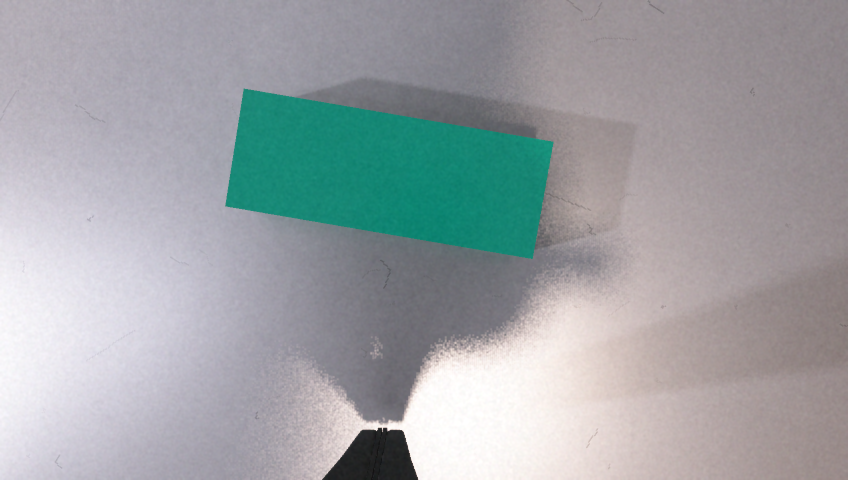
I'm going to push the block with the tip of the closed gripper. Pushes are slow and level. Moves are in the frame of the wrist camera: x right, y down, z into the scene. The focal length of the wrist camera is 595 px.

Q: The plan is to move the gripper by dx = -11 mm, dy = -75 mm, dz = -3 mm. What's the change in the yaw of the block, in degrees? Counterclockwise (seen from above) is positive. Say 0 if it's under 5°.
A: -36
